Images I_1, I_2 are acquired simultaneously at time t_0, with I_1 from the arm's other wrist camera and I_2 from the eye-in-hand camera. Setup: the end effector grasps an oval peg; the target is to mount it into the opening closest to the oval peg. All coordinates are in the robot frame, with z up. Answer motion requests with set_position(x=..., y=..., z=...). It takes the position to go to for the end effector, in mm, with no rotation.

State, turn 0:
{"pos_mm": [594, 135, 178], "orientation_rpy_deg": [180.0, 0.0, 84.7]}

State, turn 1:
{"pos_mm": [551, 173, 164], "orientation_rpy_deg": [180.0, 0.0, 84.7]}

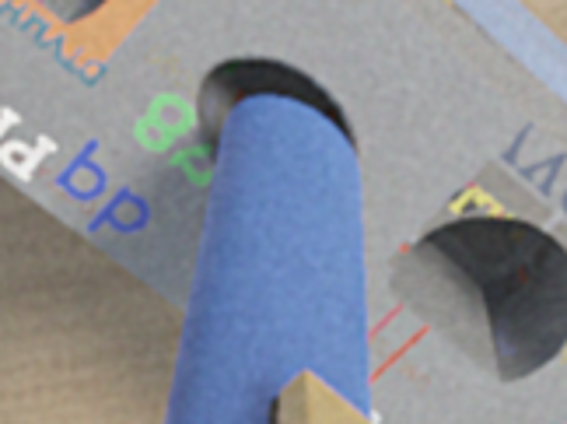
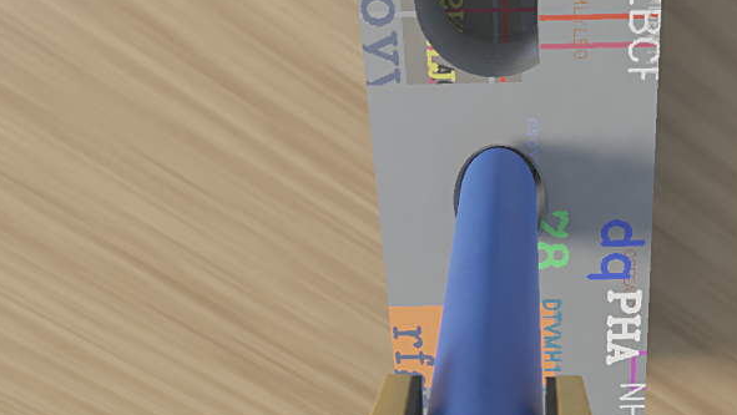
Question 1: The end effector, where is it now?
[551, 173, 164]
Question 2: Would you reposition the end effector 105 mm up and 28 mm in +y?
set_position(x=551, y=201, z=269)
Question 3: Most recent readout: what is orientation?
[180.0, 0.0, 84.7]
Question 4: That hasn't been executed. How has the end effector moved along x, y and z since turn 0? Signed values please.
[-43, 38, -14]
